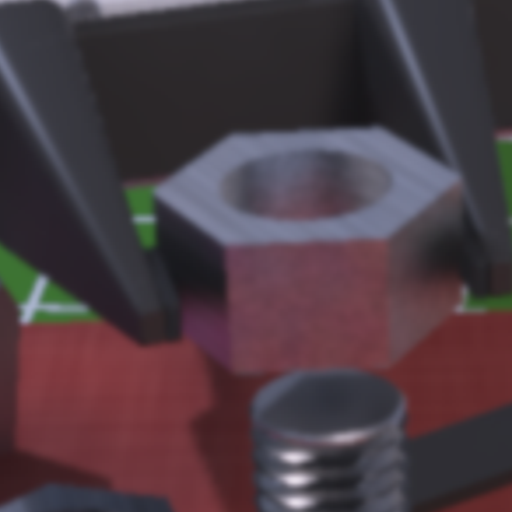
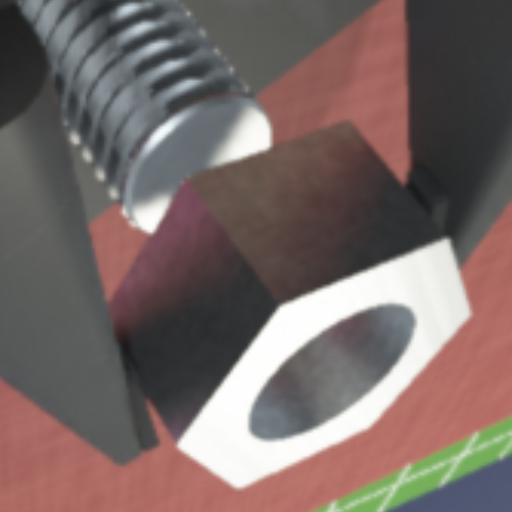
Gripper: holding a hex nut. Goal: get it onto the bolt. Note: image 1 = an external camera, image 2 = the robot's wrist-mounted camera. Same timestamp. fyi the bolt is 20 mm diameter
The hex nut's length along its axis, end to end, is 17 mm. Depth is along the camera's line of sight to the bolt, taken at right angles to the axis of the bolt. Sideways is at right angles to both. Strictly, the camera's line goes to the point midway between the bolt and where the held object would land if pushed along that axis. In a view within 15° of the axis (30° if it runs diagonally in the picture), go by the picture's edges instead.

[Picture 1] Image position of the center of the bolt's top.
(328, 401)

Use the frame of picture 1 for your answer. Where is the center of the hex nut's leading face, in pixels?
(310, 311)

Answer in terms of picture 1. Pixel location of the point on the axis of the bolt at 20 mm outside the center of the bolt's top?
(322, 256)

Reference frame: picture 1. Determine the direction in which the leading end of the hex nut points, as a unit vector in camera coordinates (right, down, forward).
[0.09, 0.86, 0.50]

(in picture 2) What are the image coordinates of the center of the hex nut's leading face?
(247, 260)

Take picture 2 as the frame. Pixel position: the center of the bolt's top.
(201, 173)

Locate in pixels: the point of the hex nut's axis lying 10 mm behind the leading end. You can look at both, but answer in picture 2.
(296, 327)

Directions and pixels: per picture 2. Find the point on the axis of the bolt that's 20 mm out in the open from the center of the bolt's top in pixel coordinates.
(296, 300)

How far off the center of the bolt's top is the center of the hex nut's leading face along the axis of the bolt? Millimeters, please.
12.7 mm

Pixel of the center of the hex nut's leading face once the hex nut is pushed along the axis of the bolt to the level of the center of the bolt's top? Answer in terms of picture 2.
(188, 180)

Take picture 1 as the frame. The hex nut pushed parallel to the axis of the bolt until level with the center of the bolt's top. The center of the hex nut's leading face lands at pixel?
(314, 403)
